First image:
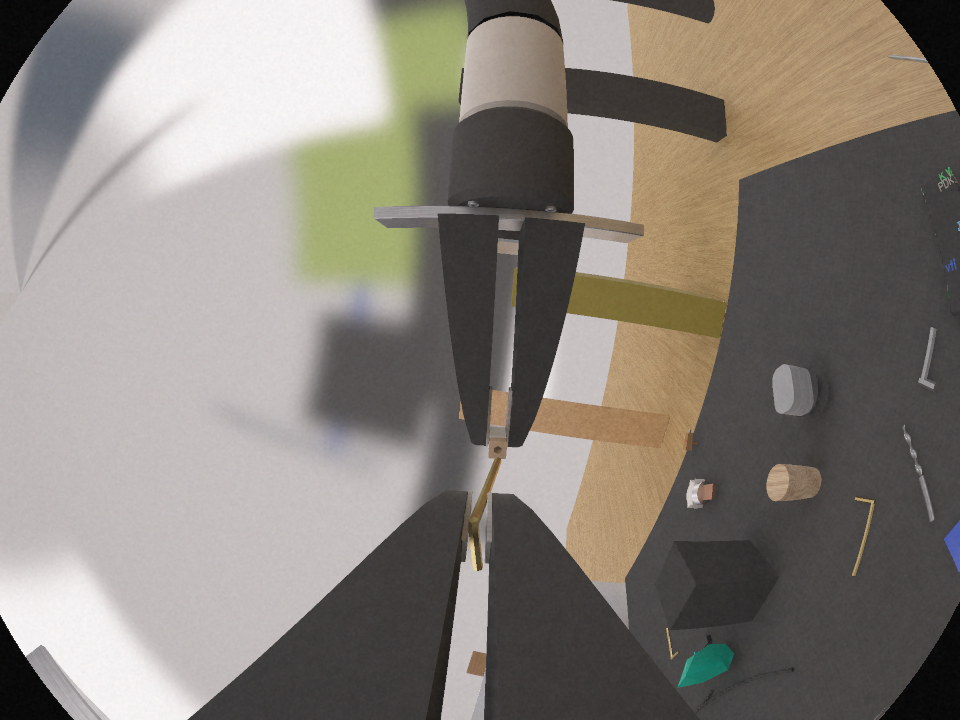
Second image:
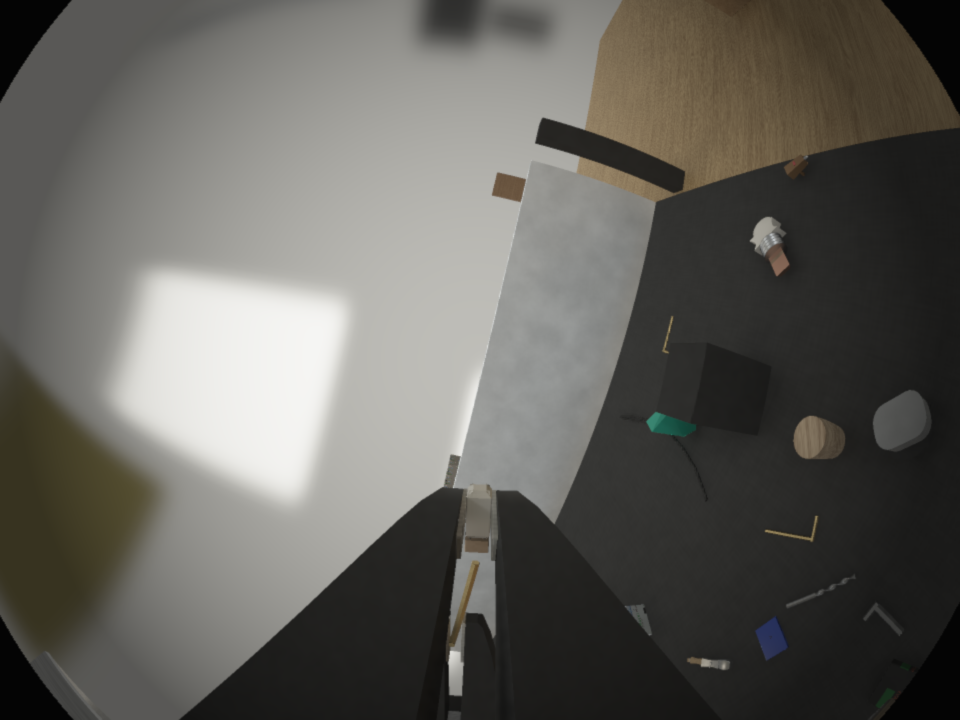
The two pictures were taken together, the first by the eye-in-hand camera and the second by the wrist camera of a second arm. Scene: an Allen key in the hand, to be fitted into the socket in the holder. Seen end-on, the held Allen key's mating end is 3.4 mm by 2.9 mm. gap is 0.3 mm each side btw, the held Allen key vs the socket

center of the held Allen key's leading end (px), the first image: [498, 460]
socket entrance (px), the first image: [497, 450]
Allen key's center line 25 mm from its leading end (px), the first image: [488, 485]
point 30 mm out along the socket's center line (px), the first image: [499, 478]
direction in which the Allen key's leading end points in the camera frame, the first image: [0.20, -0.10, 0.97]
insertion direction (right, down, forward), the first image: [0.04, -0.11, 0.99]
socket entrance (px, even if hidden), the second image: [476, 545]
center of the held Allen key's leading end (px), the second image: [475, 562]
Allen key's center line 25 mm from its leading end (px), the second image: [463, 606]
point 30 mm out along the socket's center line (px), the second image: [473, 603]
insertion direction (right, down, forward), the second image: [0.04, -1.00, -0.05]
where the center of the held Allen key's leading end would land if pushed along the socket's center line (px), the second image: [477, 543]
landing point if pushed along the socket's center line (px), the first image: [497, 452]
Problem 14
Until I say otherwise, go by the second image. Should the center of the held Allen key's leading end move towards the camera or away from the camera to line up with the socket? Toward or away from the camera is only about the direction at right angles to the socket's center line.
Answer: towards
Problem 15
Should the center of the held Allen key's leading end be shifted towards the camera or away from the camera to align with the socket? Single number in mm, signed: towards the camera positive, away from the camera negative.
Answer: +1
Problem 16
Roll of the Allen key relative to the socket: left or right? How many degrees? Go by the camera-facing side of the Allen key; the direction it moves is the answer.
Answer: Hard to tell from this view: probably between 26° left and 8° right. I'd look again from closer, or from another side.
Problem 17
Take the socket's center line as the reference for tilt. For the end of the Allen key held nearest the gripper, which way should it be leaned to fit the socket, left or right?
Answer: right
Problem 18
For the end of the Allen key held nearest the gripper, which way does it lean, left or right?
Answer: left
